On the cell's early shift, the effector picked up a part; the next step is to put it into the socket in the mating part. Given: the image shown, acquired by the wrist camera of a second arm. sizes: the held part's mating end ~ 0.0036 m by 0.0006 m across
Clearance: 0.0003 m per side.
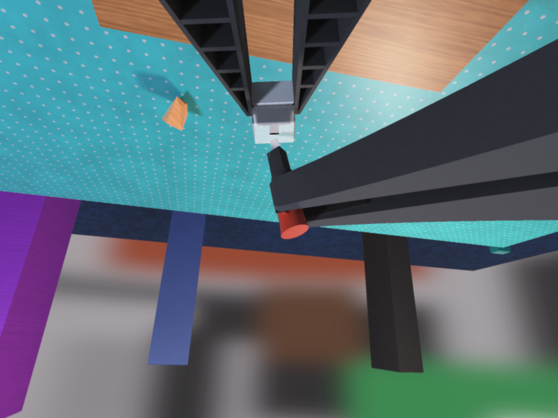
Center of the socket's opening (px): (274, 133)
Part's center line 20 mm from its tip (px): (281, 175)
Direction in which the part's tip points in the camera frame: [-0.17, -0.82, 0.55]
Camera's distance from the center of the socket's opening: 14.6 cm
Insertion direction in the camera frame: [-0.04, -0.92, 0.38]
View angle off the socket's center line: 54°
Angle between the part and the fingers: 90°
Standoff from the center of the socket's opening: 3.8 mm
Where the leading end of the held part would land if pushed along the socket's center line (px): (273, 132)
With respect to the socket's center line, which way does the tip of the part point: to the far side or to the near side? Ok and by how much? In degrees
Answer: 11° to the far side
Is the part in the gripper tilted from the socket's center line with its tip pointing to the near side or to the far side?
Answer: Far side
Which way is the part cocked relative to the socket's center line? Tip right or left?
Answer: Left
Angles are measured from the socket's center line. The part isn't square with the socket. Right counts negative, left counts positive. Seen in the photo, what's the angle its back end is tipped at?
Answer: -7°
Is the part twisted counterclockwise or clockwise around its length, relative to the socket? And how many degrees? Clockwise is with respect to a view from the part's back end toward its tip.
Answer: Unclear from this view: probably between 22° counterclockwise and 70° counterclockwise. I'd look again from closer, or from another side.
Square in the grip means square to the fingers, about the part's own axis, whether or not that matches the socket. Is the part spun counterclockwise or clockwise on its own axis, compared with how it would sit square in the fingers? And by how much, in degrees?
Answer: Unclear from this view: probably between 5° counterclockwise and 52° counterclockwise. A closer look or another angle would help.
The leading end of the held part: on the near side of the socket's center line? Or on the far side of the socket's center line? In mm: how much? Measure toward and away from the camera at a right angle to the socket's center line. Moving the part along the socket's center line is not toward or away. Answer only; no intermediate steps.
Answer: 1.0 mm to the near side
